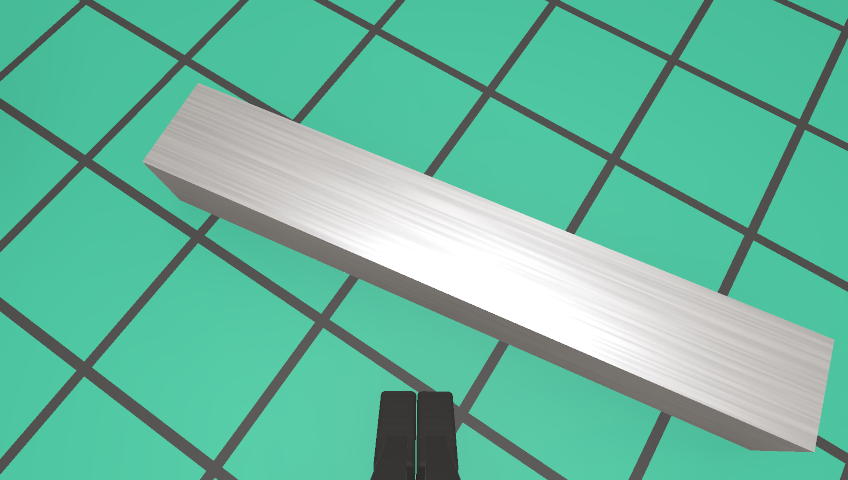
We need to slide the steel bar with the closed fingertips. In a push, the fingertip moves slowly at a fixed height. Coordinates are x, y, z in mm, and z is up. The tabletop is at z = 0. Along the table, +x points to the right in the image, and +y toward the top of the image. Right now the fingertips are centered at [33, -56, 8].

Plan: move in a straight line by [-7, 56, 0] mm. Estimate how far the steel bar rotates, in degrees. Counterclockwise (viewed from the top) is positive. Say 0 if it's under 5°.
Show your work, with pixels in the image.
The push goes from [416, 419] to [391, 179].
In the image, it goes mostly up.
The center of mass is at [466, 261].
The push's line passes left of the center of mass.
Pushing up, left of the center of mass, turns it clockwise.
Answer: -20
